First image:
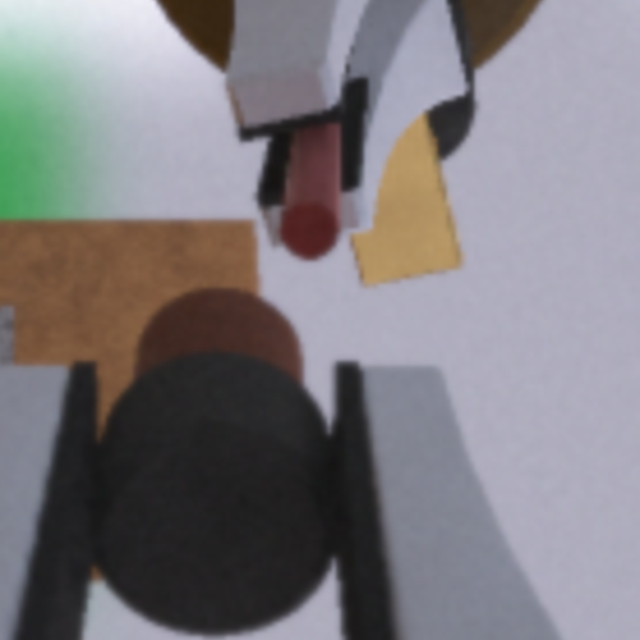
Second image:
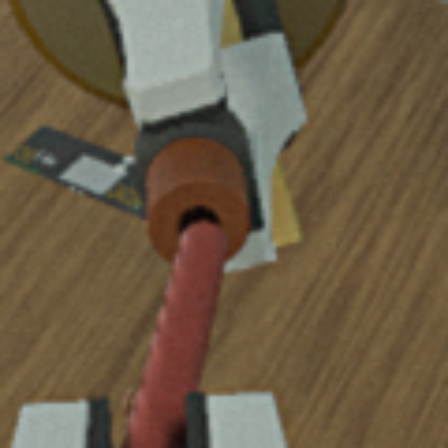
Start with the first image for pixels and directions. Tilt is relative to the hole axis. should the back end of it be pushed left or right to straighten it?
left
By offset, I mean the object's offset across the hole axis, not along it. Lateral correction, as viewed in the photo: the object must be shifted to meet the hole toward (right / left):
Left
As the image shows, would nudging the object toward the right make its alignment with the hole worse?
Yes
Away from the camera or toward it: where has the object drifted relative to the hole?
Toward it
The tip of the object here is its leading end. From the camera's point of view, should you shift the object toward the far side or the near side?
The far side
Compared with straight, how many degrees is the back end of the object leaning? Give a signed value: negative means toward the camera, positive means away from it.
+8°
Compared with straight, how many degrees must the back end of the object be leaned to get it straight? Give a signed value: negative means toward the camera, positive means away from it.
-8°
